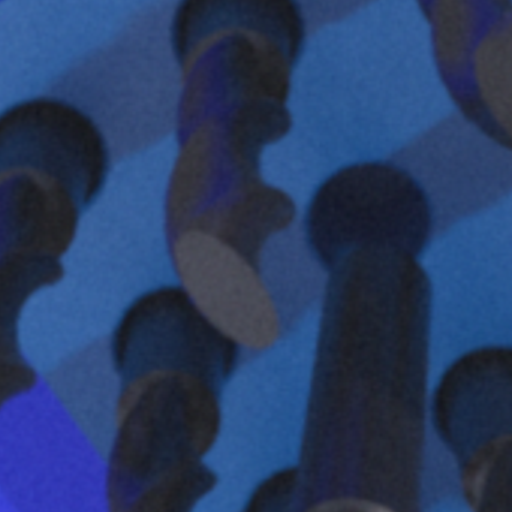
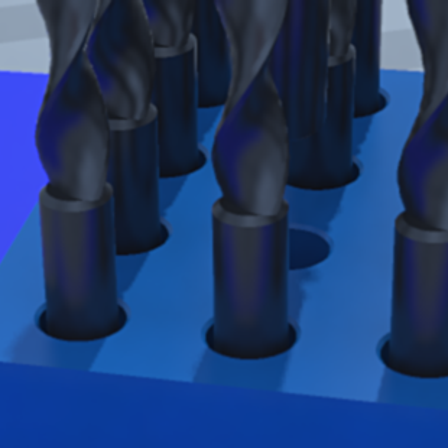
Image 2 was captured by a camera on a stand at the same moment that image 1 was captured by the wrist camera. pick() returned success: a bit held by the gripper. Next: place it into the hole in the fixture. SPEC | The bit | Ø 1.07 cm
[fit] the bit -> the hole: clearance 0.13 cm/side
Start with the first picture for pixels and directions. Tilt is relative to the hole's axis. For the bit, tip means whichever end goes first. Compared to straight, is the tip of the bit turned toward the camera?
Yes
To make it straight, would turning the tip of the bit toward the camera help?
No
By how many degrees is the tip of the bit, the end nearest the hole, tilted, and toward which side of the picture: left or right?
6.6° to the right
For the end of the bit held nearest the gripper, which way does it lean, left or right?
left
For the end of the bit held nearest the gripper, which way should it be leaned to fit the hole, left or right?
right
